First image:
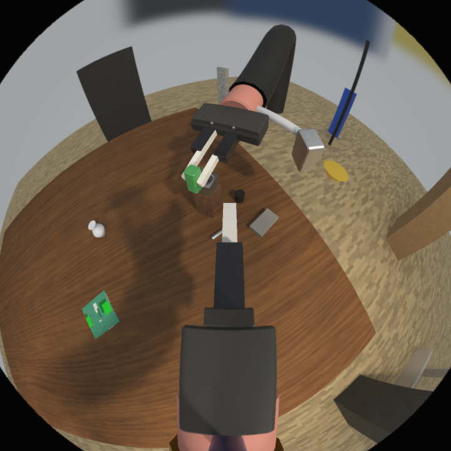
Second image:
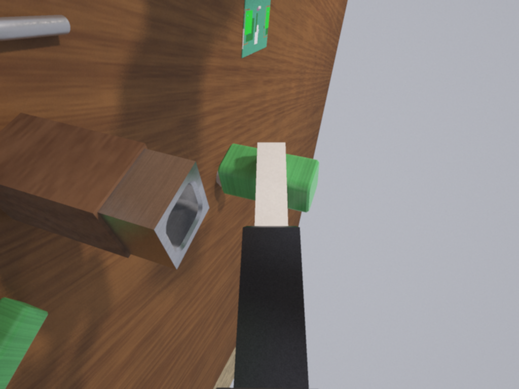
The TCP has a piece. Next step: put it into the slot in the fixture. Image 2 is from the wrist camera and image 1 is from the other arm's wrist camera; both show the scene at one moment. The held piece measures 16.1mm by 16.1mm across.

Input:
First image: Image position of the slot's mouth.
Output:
[205, 178]

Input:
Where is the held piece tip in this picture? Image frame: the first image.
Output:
[195, 188]

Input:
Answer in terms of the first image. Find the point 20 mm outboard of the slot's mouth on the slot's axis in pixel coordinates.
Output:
[203, 168]

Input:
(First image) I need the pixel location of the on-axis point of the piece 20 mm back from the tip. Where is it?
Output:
[193, 178]

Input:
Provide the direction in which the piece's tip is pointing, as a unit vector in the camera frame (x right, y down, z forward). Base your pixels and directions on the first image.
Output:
[-0.03, 0.44, 0.90]

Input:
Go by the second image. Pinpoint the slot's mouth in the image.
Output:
[185, 217]

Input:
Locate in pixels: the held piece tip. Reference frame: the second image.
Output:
[227, 168]

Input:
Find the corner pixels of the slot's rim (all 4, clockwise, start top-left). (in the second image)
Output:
[192, 178], [203, 210], [179, 254], [164, 225]

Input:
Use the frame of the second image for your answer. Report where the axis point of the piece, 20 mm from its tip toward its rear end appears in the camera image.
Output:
[275, 178]

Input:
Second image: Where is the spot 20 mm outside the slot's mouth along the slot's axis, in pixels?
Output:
[236, 231]

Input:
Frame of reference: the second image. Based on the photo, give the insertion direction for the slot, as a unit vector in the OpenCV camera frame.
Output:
[-0.94, -0.25, 0.23]

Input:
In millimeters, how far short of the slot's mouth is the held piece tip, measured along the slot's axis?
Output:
5.9 mm

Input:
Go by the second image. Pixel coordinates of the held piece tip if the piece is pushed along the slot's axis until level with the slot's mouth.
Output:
[214, 165]

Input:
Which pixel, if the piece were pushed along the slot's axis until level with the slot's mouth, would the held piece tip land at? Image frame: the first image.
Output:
[196, 190]

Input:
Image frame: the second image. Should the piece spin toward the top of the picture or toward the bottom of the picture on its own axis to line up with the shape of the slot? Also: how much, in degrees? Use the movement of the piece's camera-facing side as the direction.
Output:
1.2° down

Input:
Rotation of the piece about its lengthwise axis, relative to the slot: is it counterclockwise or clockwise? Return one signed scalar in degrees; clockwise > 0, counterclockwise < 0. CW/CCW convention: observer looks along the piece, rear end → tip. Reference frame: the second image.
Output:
1.2

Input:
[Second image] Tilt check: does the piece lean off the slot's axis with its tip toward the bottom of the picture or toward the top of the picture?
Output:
Down

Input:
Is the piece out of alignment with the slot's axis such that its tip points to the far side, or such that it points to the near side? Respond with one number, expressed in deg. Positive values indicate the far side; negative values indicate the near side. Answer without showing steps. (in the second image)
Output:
1.4

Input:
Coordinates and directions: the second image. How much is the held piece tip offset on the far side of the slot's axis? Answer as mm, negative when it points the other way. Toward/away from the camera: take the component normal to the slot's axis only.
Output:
12.8

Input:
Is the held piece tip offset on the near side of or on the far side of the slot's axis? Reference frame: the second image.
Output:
Far side
